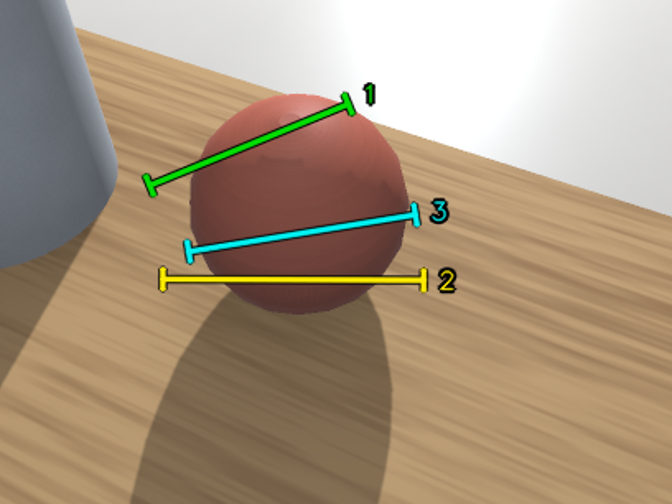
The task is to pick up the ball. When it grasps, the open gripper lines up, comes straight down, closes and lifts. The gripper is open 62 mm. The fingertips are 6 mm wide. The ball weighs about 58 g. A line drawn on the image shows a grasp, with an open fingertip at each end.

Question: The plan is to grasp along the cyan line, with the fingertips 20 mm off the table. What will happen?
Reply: It's held firmly, and lifts cleanly.
